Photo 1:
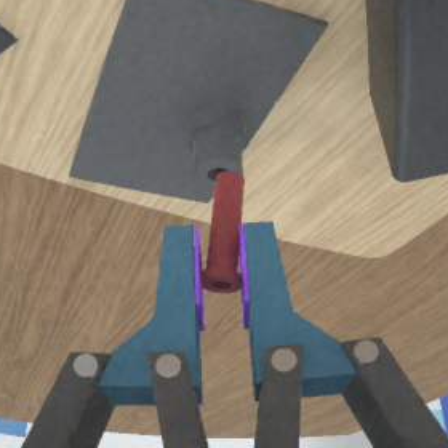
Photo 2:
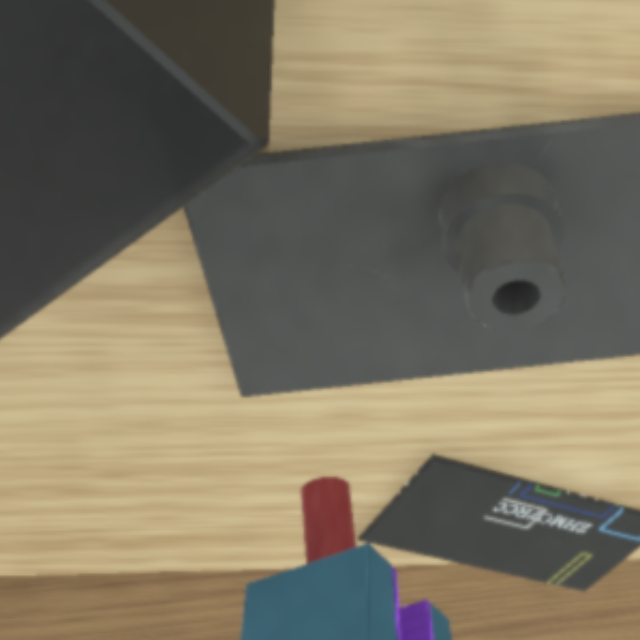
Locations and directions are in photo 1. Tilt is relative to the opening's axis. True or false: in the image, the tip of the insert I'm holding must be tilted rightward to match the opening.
False

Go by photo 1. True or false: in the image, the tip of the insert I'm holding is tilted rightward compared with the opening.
True

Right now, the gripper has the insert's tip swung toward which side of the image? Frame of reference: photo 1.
Right

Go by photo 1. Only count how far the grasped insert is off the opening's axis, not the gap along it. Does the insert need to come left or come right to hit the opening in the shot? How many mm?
Left, 3.0 mm

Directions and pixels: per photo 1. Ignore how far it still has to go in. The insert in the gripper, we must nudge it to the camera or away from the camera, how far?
Away from the camera, 31.1 mm.

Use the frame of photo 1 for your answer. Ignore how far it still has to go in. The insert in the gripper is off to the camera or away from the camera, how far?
To the camera, 31.1 mm.
